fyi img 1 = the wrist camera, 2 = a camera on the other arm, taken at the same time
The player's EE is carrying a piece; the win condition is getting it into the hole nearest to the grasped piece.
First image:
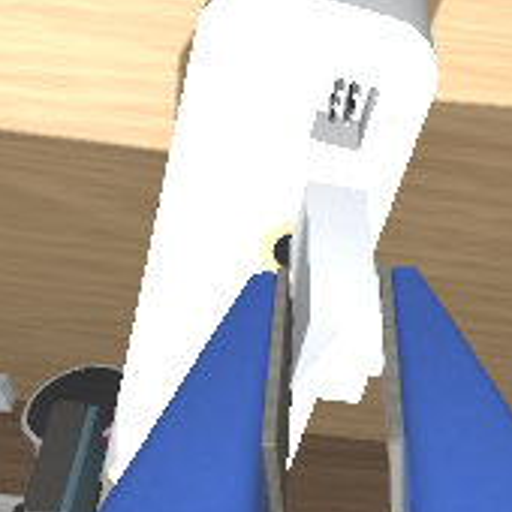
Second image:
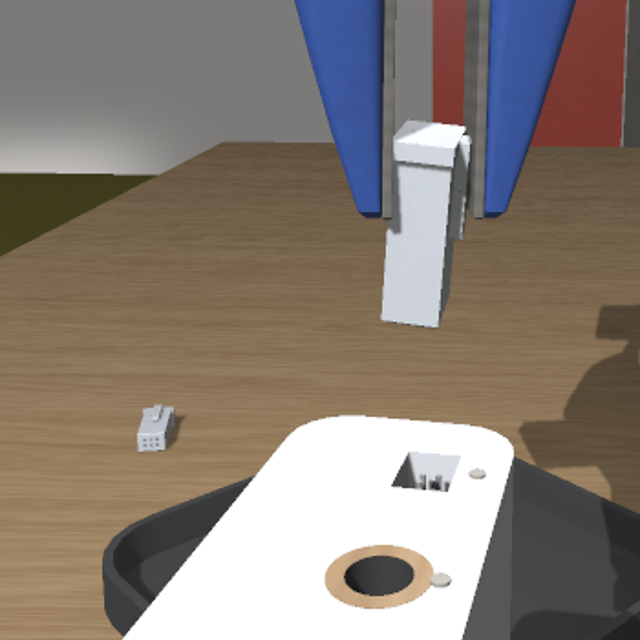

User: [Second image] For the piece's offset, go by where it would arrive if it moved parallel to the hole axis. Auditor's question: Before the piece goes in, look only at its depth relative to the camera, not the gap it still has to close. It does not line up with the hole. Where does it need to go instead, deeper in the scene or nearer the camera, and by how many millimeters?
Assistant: Deeper in the scene, 1.4 mm
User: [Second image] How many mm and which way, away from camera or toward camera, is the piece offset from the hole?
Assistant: 1.4 mm toward the camera.
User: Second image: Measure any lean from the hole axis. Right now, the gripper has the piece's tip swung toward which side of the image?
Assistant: Left
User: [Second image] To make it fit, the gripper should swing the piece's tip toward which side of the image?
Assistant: Right
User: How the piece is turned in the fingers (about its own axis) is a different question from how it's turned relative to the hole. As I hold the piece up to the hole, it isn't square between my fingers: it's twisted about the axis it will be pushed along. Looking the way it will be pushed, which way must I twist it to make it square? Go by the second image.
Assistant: Counterclockwise
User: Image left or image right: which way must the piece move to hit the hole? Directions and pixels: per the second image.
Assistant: Image right
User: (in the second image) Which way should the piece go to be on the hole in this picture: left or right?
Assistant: right
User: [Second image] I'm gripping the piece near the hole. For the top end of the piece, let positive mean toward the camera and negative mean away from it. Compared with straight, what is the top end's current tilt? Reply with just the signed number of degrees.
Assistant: 6
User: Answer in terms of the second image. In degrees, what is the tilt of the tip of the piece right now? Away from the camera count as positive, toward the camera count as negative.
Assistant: +6°
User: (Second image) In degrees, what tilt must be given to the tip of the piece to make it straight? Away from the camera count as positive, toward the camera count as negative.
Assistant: -6°
